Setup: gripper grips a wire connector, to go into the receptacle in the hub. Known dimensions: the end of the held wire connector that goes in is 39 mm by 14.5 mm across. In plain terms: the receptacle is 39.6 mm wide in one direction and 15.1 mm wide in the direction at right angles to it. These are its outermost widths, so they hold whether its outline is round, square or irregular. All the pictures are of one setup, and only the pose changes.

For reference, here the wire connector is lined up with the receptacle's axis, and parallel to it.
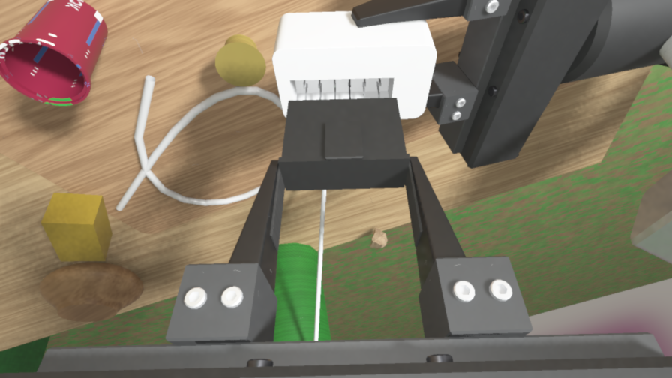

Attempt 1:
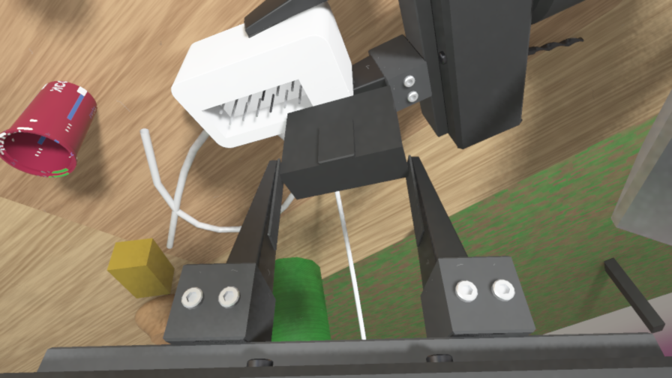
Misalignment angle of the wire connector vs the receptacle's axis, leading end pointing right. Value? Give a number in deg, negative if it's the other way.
0

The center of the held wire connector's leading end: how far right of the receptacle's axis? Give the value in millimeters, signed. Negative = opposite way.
31.1

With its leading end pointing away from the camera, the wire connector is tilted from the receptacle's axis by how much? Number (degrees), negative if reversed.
0

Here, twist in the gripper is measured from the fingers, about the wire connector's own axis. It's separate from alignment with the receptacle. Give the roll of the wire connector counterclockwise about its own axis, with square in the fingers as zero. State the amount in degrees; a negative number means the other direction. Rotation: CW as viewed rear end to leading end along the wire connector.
17

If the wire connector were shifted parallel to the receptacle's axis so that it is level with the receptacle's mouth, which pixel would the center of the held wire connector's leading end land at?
[342, 113]

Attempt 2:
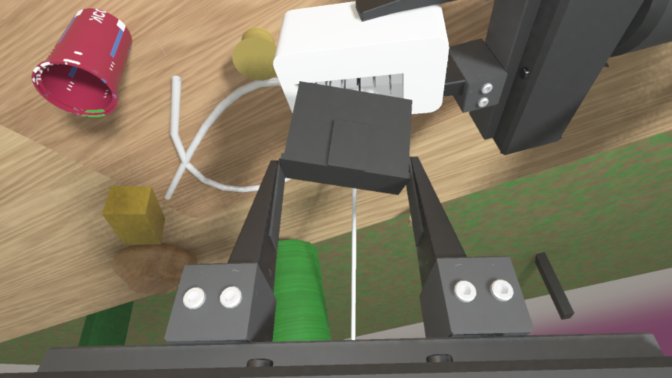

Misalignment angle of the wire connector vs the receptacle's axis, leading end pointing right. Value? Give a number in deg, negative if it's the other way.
5

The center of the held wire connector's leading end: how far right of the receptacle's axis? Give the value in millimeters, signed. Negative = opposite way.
1.3

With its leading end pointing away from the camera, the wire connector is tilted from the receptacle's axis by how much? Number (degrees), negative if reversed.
-9

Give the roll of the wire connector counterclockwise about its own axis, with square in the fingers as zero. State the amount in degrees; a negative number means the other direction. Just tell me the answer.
-7

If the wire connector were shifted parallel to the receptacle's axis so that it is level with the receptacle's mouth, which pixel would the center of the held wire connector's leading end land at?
[354, 89]

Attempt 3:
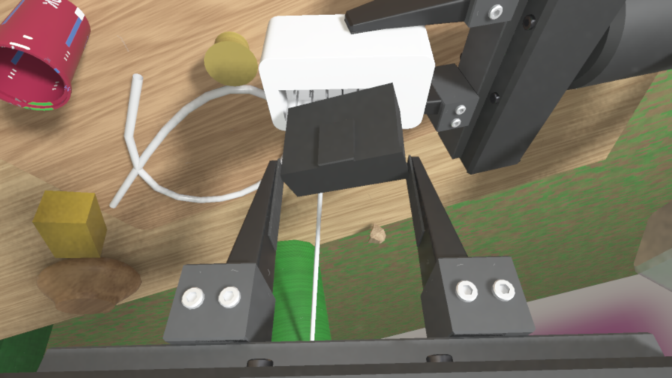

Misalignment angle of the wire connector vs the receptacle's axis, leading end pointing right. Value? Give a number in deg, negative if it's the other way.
1

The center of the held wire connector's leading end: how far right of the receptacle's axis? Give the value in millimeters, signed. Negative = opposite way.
3.7

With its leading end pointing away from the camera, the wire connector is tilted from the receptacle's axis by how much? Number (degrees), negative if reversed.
-3

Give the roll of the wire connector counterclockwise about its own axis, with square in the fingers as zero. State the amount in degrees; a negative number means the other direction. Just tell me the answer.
17

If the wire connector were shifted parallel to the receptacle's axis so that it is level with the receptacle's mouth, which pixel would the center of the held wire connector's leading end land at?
[344, 104]
